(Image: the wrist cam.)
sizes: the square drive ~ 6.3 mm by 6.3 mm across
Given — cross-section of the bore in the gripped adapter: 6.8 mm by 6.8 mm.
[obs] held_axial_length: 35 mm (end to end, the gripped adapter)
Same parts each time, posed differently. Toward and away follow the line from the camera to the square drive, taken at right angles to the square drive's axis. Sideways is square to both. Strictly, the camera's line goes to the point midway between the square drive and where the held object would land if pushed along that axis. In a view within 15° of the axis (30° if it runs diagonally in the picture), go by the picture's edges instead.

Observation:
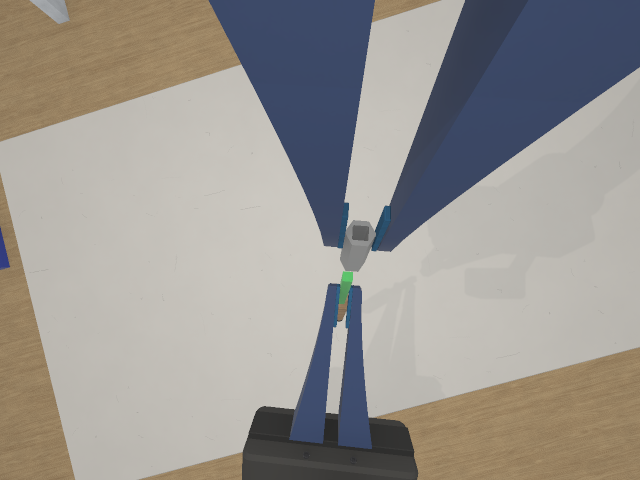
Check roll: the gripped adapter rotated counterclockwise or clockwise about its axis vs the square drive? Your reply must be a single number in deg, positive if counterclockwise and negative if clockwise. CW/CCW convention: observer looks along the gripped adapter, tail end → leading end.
0
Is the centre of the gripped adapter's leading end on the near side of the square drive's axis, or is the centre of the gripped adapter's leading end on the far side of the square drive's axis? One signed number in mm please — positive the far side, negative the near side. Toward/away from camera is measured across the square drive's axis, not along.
0.0
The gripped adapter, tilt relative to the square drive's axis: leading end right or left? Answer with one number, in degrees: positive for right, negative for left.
0
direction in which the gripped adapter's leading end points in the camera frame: [0.00, 0.40, 0.92]

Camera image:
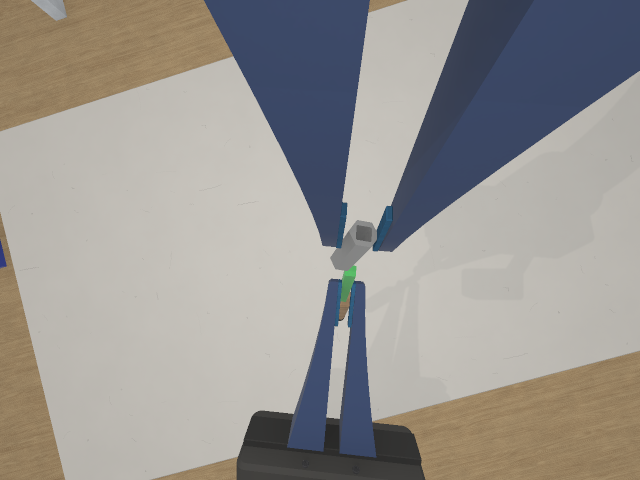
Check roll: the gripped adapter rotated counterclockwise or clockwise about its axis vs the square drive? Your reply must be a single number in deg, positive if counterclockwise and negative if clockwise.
0
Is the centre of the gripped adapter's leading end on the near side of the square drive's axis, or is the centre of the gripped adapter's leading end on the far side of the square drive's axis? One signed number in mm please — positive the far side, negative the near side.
0.2
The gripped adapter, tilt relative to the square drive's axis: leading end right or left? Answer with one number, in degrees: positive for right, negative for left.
-11
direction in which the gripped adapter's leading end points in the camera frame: [-0.19, 0.38, 0.91]

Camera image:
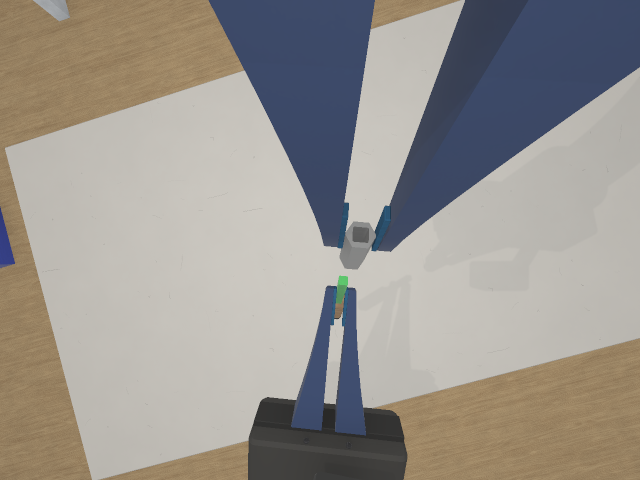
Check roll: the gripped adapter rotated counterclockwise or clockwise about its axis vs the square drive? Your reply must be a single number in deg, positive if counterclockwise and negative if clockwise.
0
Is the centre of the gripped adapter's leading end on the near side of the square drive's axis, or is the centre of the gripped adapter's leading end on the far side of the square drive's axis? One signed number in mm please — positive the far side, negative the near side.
-0.6
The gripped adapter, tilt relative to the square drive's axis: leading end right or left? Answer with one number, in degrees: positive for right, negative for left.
-1
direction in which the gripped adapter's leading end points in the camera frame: [0.00, 0.35, 0.94]

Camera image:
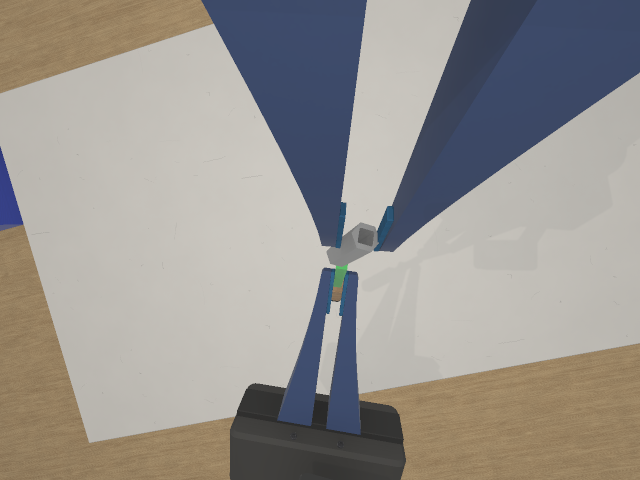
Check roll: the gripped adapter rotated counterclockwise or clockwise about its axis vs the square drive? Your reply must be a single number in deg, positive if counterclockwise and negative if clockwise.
-3
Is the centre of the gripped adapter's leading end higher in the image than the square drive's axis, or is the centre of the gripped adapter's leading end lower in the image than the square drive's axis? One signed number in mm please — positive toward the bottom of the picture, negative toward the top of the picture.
-2.2
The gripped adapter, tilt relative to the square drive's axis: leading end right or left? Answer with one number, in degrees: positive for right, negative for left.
-17
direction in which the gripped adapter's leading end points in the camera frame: [-0.28, 0.26, 0.92]

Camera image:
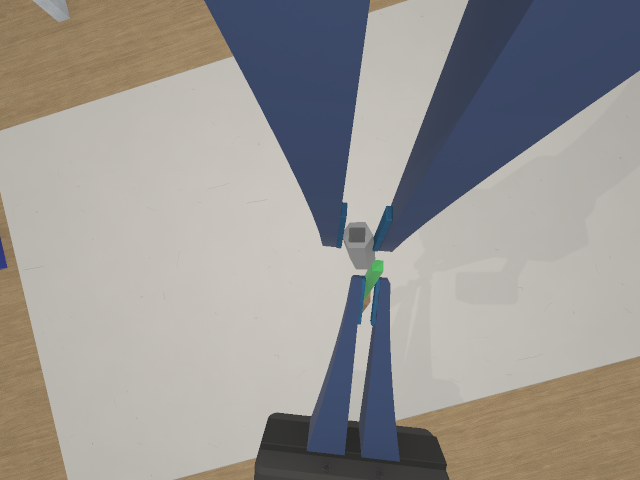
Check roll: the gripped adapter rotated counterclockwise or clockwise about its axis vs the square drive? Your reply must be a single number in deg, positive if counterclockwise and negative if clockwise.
0
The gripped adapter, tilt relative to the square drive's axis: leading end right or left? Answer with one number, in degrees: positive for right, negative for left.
9
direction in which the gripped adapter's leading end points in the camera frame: [0.20, 0.35, 0.92]

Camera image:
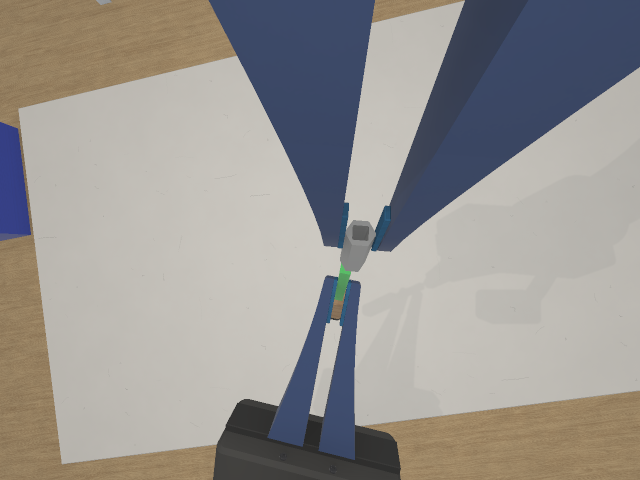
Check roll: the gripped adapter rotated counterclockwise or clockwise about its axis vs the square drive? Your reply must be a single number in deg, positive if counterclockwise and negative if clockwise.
6
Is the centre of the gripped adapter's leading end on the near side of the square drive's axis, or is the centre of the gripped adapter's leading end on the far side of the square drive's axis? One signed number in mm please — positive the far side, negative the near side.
0.9
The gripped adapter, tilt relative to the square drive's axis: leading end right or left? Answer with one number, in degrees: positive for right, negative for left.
0
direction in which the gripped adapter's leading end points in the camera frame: [0.00, 0.40, 0.92]
